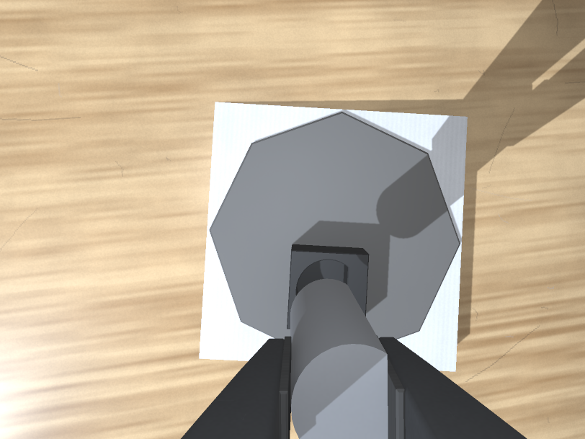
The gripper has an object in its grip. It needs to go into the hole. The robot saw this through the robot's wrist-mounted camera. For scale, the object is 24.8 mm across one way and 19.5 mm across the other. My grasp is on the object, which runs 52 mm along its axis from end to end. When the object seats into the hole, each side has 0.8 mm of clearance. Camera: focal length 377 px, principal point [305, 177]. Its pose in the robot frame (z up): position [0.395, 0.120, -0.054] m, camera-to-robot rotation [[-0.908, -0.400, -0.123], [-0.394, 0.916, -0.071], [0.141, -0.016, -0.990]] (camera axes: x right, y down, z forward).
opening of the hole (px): [328, 291]
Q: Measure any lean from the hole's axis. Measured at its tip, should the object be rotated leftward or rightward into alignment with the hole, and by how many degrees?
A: Rightward, 2°
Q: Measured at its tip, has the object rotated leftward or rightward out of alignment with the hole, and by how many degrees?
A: Leftward, 2°
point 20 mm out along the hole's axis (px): [331, 306]
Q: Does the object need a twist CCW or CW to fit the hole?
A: It needs a 4° twist CW.
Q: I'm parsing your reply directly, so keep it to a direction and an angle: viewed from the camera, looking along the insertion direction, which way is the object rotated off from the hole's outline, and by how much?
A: counterclockwise 4°
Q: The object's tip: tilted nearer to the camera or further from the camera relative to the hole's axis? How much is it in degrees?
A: nearer, 1°
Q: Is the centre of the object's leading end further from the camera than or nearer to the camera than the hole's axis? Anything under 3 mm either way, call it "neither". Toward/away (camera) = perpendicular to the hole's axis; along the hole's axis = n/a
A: neither
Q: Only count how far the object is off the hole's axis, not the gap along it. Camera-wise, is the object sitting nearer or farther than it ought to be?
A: nearer
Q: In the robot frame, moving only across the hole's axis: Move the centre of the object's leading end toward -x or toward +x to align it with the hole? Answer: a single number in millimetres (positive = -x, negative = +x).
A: 2.6
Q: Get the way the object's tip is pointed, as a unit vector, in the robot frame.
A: [-0.09, -0.04, -1.00]
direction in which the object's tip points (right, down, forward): [-0.04, 0.02, 1.00]
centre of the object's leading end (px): [326, 315]
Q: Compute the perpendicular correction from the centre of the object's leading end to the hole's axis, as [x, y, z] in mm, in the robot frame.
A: [-2.6, -0.5, 0.3]
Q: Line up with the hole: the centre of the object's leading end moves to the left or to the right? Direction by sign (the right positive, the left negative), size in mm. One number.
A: 2.4
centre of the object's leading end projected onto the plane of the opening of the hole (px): [321, 290]
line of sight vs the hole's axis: 16°
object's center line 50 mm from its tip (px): [351, 401]
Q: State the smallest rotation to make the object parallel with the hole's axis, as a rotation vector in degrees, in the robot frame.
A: [0, 2, 0]
